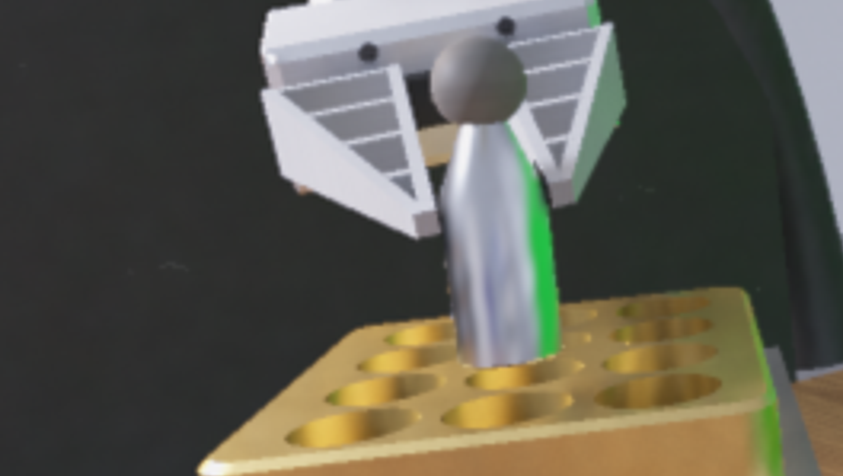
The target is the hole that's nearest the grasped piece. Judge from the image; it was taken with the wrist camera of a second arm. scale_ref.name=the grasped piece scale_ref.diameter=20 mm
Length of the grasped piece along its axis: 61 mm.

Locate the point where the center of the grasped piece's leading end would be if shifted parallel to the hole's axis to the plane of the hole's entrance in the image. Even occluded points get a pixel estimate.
(517, 406)
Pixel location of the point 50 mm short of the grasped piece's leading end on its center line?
(480, 97)
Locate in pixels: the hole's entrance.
(507, 408)
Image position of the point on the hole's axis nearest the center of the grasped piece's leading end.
(501, 358)
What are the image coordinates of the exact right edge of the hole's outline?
(572, 398)
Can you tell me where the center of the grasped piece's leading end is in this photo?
(511, 356)
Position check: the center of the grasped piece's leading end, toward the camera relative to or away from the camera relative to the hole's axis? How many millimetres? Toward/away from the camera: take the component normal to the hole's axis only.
Hard to tell from this view: probably between 4.0 mm toward and 7.0 mm away. I'd look again from closer, or from another side.
